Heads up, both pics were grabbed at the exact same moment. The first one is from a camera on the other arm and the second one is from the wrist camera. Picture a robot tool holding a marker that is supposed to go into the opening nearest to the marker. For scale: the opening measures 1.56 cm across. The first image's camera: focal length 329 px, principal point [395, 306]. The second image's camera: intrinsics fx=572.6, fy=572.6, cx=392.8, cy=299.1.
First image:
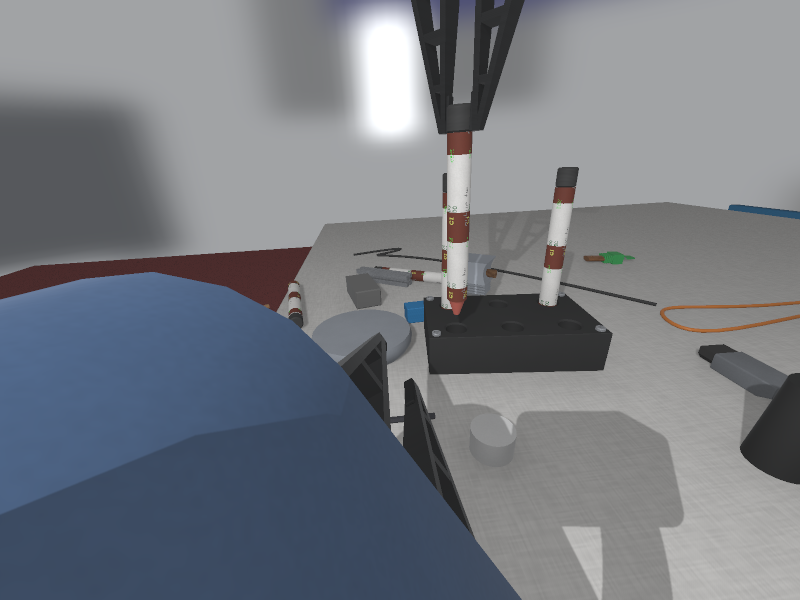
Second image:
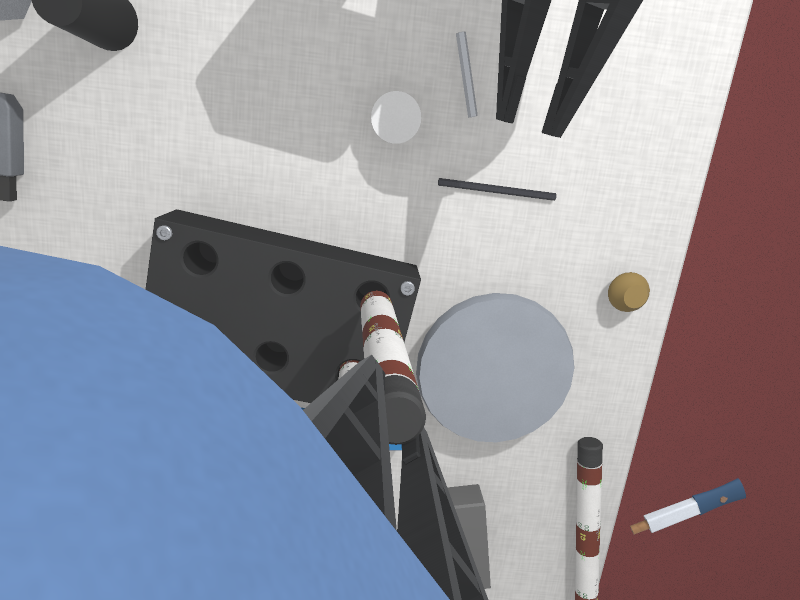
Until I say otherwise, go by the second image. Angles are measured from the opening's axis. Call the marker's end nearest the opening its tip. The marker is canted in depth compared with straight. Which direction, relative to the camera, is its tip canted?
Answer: Away from the camera

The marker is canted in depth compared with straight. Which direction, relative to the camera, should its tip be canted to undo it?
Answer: Toward the camera

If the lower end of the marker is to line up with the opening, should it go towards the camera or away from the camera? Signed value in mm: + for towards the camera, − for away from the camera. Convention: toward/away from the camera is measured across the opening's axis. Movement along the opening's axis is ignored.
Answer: -3.0

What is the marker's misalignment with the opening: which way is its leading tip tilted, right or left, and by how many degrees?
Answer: Left, 2.2 degrees

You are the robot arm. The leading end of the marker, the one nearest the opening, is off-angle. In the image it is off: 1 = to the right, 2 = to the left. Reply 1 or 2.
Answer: 2
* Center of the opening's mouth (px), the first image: [456, 327]
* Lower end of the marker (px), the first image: [456, 318]
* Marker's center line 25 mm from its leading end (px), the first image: [457, 287]
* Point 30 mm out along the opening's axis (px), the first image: [457, 290]
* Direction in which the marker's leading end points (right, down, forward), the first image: [0.07, 0.88, 0.47]
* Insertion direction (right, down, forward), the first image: [0.05, 0.91, 0.41]
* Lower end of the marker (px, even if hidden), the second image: [374, 297]
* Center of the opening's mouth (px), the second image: [371, 298]
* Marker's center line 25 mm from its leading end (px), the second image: [377, 310]
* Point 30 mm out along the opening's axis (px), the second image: [371, 317]
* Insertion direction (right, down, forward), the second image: [-0.04, -0.28, 0.96]
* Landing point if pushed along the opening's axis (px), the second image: [374, 292]
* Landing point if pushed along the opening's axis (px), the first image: [456, 329]

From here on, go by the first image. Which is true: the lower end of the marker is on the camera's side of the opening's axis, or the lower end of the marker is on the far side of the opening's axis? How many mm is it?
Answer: Camera's side, 3.3 mm

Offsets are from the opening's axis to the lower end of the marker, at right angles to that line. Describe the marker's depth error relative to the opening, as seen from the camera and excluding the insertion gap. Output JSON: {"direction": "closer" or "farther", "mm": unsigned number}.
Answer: {"direction": "closer", "mm": 3.3}
